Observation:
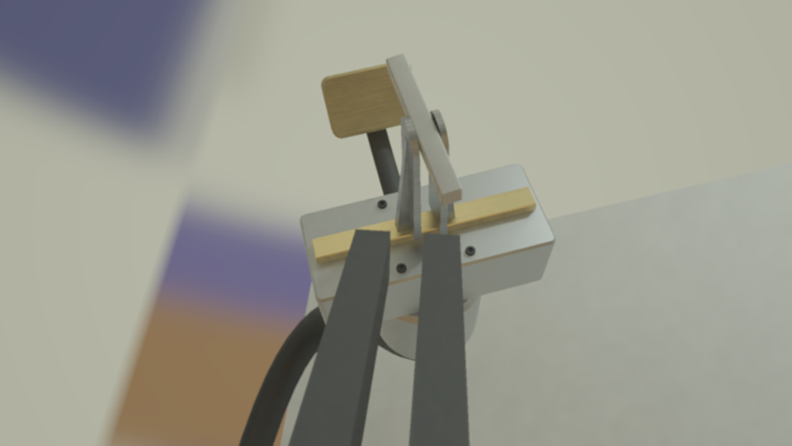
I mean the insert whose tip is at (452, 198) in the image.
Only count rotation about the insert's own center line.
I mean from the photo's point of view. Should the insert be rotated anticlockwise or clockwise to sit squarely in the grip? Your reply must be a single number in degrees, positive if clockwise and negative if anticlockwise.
4
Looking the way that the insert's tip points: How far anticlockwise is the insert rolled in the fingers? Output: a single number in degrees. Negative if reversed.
-4
